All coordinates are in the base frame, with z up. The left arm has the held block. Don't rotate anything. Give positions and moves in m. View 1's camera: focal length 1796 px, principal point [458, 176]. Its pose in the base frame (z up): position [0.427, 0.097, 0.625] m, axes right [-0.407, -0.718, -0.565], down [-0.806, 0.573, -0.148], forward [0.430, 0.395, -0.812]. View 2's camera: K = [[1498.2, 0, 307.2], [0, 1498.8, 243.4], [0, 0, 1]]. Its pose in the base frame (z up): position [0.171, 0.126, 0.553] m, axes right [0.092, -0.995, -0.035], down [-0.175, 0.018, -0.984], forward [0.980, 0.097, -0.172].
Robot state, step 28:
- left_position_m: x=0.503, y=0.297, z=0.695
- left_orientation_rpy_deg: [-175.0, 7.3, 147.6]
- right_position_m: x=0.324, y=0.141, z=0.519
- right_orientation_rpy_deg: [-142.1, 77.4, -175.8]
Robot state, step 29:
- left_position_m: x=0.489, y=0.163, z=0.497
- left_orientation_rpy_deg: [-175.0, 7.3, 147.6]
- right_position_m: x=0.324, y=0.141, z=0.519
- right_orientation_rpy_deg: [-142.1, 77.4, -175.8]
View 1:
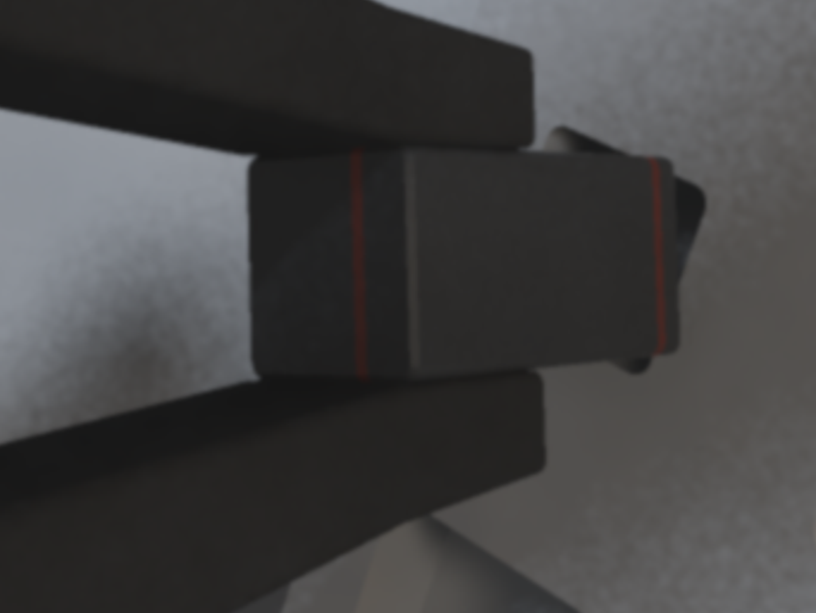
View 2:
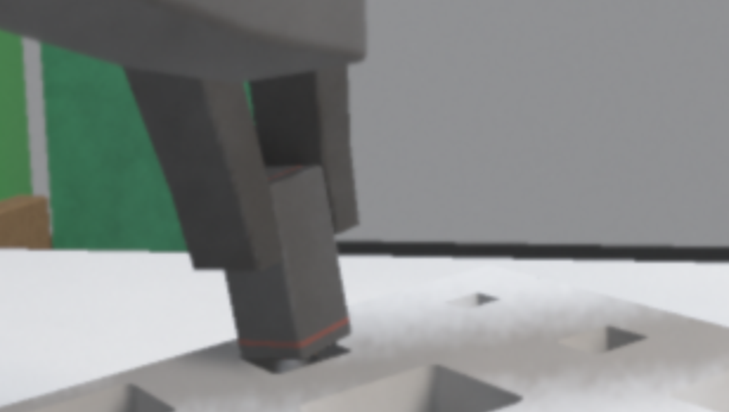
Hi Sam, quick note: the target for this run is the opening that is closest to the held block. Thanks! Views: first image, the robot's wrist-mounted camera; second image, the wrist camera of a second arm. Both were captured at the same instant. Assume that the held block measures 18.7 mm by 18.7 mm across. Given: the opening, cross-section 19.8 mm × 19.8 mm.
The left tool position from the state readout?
x=0.489, y=0.163, z=0.497

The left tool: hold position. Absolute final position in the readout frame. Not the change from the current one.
x=0.489, y=0.163, z=0.497
